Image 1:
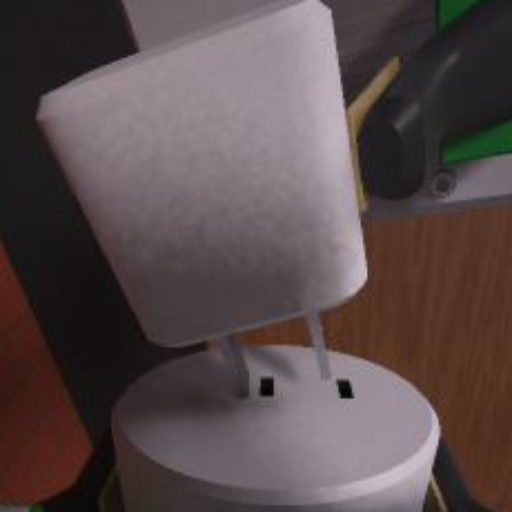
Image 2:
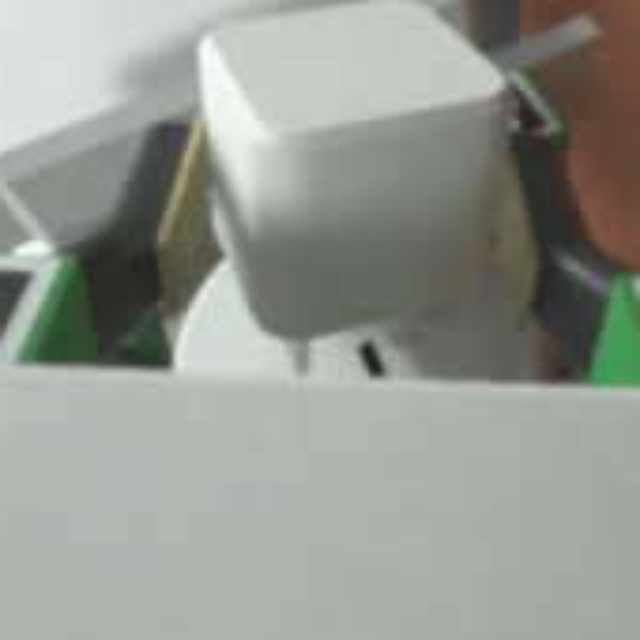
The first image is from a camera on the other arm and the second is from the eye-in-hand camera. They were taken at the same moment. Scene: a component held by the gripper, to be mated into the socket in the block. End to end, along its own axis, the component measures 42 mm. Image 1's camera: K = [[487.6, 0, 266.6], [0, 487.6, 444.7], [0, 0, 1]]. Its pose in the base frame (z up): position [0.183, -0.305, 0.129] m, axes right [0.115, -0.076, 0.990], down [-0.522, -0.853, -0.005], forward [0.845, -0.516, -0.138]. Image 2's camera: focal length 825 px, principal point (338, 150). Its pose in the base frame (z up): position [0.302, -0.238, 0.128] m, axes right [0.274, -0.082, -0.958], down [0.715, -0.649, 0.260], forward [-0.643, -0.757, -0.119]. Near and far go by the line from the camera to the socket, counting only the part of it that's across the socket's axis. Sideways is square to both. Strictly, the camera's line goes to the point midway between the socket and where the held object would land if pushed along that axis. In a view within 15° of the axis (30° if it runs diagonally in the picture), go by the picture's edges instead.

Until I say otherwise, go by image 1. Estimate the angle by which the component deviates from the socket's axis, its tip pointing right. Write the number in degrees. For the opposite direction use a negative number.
+16
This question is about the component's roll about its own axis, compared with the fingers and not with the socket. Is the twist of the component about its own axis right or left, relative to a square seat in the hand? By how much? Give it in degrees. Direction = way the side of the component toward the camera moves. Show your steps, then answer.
Across its tip, its midline runs from (240, 388) to (329, 367)
Square in the fingers, that would run from (244, 377) to (328, 378)
So it's rolled about 23° right
Answer: 23° right
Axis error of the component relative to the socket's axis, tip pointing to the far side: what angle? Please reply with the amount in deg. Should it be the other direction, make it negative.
+13
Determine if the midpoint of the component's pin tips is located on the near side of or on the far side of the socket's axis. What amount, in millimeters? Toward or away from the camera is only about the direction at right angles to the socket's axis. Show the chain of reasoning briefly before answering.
Image 1: tip at (284, 378), socket at (305, 387)
Image 2: tip at (342, 345), socket at (329, 386)
Let g be the gap along the axis, d the offset away from image 1's camera, and s the offset to the right in image 1
s ≈ -3.4 mm
In image 1 it looks 1.3 mm out along the axis: 0.91 g + 0.42 d + 0.01 s = 1.3
In image 2 it looks 3.8 mm out along the axis: 0.43 g - 0.9 d + 0.08 s = 3.8
Solving: g = 2.9 mm, d = -3.1 mm
Answer: 3.1 mm to the near side
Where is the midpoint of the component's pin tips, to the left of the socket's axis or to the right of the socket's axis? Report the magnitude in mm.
3.4 mm left
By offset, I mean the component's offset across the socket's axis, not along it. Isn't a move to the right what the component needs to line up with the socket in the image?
Yes
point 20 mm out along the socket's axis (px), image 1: (314, 258)
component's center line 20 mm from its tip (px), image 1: (246, 254)
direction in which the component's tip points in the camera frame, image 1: [0.27, 0.70, 0.66]
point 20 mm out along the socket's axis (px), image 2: (295, 313)
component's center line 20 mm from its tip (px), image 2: (346, 224)
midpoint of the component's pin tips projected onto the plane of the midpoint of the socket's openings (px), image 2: (346, 355)
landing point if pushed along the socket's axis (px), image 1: (283, 394)
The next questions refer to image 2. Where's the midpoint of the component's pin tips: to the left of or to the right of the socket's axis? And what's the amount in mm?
3.6 mm right
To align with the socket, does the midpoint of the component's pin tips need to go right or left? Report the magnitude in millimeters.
3.6 mm left
